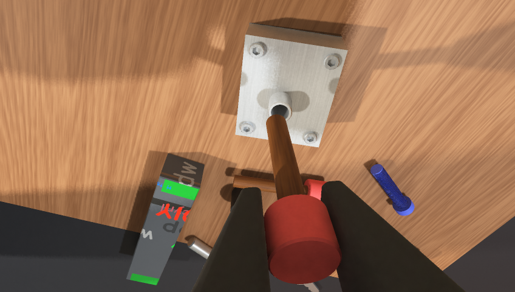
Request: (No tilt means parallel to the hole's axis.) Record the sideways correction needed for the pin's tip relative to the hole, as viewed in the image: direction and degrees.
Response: Right, 8°
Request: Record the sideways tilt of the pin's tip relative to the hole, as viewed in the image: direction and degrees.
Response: Left, 8°
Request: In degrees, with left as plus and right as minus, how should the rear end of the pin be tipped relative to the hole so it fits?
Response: +8°
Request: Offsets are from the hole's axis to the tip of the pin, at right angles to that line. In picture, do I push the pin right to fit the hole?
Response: Yes
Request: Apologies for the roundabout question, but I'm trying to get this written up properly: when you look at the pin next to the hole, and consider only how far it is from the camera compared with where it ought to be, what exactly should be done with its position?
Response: Move it farther from the camera
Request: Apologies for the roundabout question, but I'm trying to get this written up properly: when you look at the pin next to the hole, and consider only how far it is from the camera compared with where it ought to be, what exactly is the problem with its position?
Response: It's too close to the camera
